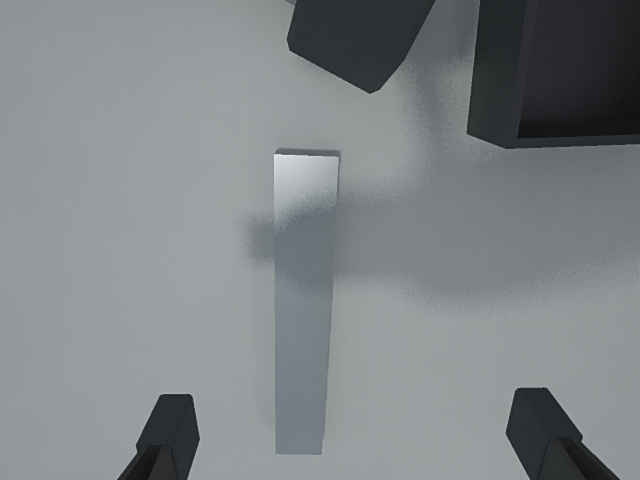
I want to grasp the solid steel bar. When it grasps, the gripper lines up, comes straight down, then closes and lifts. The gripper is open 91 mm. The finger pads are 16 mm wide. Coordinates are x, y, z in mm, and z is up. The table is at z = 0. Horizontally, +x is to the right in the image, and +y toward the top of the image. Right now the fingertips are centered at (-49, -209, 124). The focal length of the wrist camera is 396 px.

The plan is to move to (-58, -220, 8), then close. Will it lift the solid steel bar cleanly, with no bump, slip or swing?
No

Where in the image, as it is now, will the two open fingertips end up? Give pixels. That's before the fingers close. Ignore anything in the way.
(239, 270) and (398, 268)

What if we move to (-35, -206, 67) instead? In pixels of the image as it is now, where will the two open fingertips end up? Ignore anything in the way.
(267, 305) and (483, 301)

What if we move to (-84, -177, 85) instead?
(117, 259) and (378, 255)

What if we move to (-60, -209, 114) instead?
(170, 393) and (460, 387)

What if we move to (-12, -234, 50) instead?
(321, 334) and (507, 331)
